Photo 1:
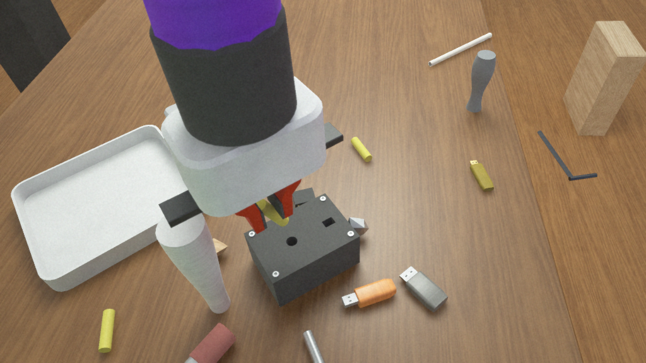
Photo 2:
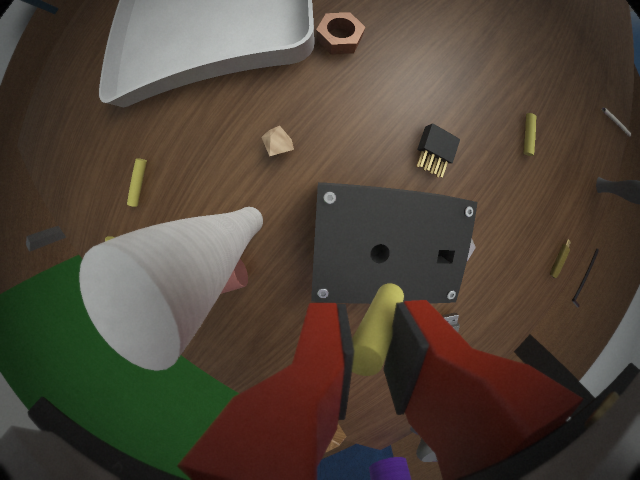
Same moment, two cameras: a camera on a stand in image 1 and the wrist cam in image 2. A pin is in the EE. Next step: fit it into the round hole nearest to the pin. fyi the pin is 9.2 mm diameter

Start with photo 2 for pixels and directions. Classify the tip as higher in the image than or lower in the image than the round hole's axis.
lower
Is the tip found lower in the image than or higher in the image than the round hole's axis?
lower
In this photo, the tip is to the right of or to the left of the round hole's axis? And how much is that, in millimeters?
left, 4.6 mm
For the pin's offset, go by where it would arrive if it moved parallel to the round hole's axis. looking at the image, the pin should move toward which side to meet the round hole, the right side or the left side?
the right side
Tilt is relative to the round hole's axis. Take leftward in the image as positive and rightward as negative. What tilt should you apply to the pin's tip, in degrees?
25.3°
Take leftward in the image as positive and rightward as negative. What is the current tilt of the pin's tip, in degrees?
-25.3°
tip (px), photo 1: (283,220)
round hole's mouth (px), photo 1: (291,241)
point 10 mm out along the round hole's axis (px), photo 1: (290,234)
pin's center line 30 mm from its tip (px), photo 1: (263,206)
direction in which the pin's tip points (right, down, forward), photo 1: [0.41, 0.41, 0.81]
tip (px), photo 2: (390,295)
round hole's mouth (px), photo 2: (380,253)
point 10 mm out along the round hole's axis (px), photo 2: (385,261)
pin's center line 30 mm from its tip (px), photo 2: (366,351)
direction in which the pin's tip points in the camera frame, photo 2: [0.43, -0.23, 0.87]
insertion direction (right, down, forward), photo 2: [0.00, -0.26, 0.97]
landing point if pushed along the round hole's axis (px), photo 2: (370,260)
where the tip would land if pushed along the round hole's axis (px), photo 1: (289,246)
